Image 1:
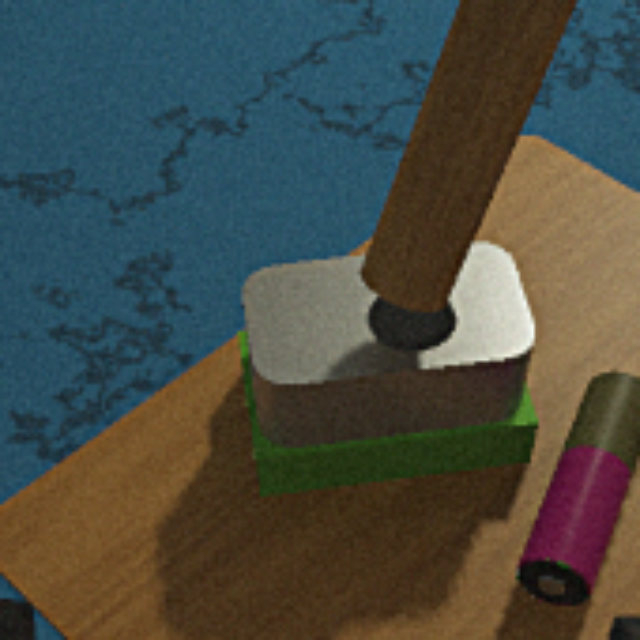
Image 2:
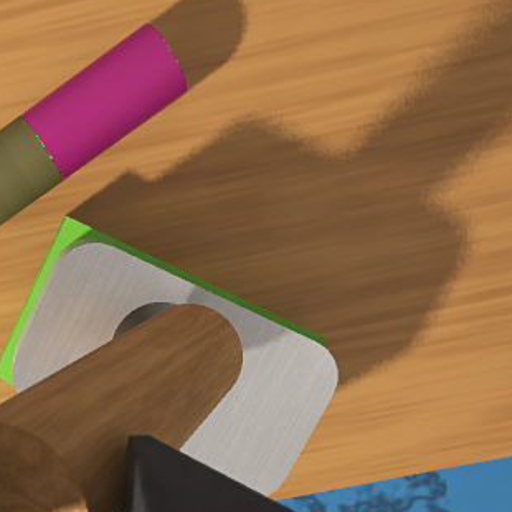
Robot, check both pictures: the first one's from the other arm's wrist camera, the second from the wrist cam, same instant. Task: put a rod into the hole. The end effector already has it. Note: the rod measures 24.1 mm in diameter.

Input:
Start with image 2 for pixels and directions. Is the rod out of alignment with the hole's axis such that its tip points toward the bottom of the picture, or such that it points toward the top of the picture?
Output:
up

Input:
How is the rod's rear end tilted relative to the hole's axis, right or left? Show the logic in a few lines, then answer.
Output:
Tip at (189, 355)
50 mm back along its center line: (119, 413)
If it were straight, that would be at (242, 406)
The difference has a component of 117.8 px left
At about 5.76 px/mm, that's 117.8 / 5.76 = 20.5 mm
Its rear end leans asin(20.5 / 50) = 24° that way, so its tip points right
=> left

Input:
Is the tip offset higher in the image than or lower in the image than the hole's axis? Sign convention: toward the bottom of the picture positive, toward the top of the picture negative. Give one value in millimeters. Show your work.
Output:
Tip at (189, 355), hole at (159, 350)
Gap along the axis ≈ 16.0 mm
Pushed straight in, it lands at (177, 344)
Its miss has a component of 6.4 px toward the top of the picture
Scale that way ≈ 3.98 px/mm
Offset = 6.4 / 3.98 = 1.6 mm
=> -1.6

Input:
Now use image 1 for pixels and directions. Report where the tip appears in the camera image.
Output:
(404, 285)

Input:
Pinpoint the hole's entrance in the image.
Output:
(411, 318)

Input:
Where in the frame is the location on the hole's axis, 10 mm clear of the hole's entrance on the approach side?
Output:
(413, 291)

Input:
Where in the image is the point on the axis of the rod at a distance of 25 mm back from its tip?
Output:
(439, 197)

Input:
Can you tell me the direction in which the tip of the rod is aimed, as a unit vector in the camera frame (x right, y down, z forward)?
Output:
[-0.29, 0.71, 0.64]

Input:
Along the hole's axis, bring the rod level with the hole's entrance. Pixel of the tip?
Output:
(401, 329)

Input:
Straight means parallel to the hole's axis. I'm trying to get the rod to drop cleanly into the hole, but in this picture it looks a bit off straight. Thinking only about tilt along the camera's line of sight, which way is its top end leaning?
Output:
Away from the camera

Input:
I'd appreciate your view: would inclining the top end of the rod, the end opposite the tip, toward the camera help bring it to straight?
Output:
Yes

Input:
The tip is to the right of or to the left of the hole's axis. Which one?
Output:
left

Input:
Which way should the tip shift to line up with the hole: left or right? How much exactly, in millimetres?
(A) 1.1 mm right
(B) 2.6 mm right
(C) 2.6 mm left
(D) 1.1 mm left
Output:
B
